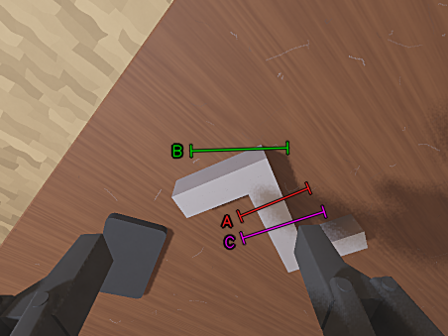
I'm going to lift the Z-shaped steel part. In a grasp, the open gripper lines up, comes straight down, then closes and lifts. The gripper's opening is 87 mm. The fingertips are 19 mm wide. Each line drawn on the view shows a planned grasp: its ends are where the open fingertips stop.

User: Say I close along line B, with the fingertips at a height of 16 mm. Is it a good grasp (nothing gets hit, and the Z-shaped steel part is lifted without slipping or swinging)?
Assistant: No.
